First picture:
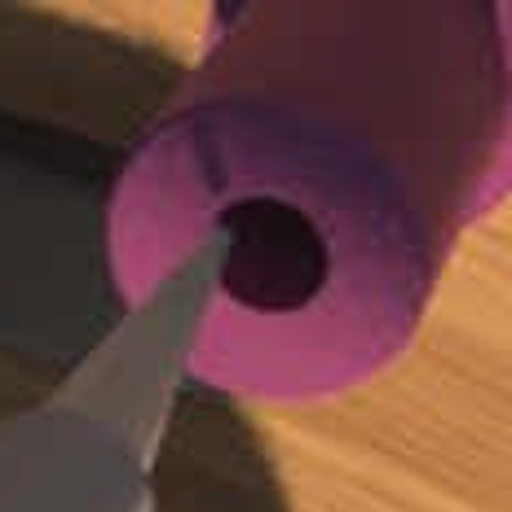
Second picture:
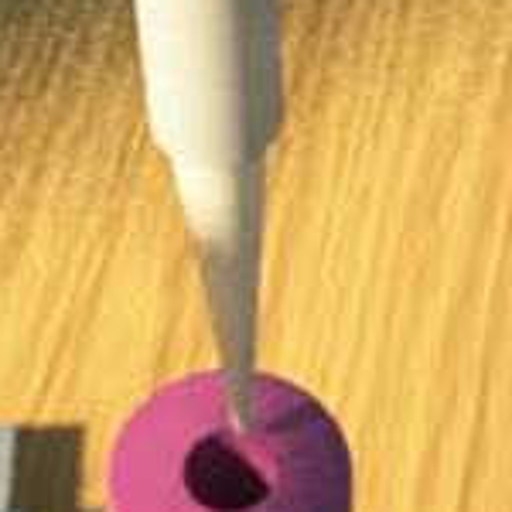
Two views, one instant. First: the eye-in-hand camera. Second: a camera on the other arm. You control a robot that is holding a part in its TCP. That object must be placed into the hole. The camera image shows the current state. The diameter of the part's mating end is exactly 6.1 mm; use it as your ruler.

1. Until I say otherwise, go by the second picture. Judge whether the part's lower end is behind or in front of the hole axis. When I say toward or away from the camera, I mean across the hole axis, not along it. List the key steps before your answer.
The second picture: tip at x=242, y=427, hole at x=229, y=470
The first picture: tip at x=220, y=235, hole at x=266, y=255
Let g be the gap along the axis, d the offset away from the second picture's camera, and s the offset to the right in the second picture
s ≈ 1.1 mm
In the second picture it looks 2.9 mm out along the axis: 0.51 g + 0.86 d - 0.01 s = 2.9
In the first picture it looks -2.5 mm across the axis (right is positive): -0.94 d - 0.33 s = -2.5
Solving: g = 1.9 mm, d = 2.3 mm
Answer: behind
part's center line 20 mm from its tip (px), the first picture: x=135, y=373
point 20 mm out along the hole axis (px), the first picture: x=186, y=385
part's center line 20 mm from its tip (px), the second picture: x=229, y=259
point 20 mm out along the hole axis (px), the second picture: x=219, y=304
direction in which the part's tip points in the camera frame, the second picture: [0.04, 0.72, 0.69]
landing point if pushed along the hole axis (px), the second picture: x=243, y=441
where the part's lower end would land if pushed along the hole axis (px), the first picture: x=227, y=225
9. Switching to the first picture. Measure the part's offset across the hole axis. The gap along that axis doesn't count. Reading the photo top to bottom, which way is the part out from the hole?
Toward the top
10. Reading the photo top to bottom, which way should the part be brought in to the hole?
Toward the bottom
